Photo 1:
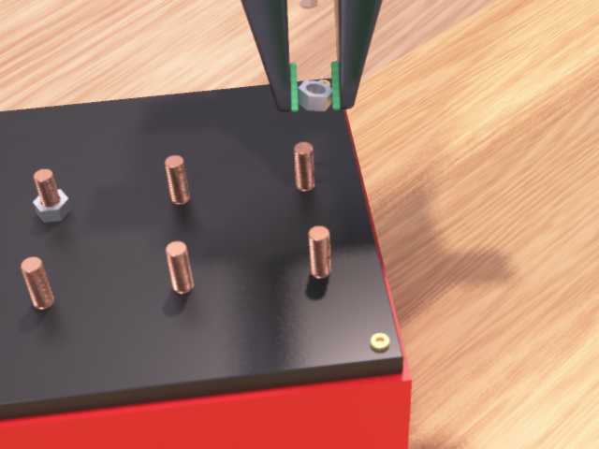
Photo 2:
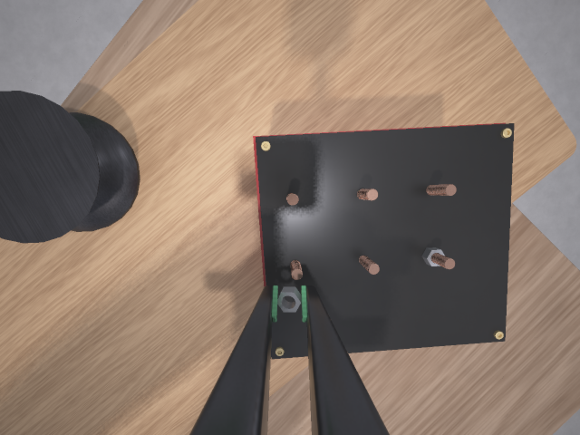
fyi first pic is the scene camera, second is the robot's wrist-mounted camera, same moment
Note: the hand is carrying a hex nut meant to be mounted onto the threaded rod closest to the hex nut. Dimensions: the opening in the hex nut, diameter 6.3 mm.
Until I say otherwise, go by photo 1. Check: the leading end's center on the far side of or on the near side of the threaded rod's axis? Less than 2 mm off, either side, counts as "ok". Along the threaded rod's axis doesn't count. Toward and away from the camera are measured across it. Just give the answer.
Far side

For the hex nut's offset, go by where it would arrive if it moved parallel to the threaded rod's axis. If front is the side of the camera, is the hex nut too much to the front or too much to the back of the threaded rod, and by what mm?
Too much to the back, 5 mm.

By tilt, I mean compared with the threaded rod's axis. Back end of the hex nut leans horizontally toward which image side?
Right

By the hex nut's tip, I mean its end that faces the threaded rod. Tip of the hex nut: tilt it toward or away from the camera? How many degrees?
Away, 5.9°

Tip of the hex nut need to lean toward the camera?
No
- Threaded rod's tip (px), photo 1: [303, 147]
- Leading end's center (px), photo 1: [313, 103]
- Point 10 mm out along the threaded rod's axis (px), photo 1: [302, 121]
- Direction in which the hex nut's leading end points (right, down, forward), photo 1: [-0.15, 0.79, 0.60]
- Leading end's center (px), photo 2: [290, 295]
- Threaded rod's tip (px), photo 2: [297, 274]
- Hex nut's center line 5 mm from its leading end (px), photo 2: [288, 302]
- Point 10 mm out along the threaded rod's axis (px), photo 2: [298, 282]
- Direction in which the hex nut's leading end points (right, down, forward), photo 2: [0.17, -0.19, 0.97]
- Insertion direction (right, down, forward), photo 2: [-0.03, -0.10, 0.99]
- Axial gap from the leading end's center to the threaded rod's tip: 13 mm
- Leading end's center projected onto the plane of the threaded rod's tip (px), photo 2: [289, 284]
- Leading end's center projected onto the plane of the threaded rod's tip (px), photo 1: [314, 136]

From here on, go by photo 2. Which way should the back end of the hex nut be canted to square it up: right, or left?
It should be canted right.

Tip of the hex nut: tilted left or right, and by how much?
Right by 11.9°
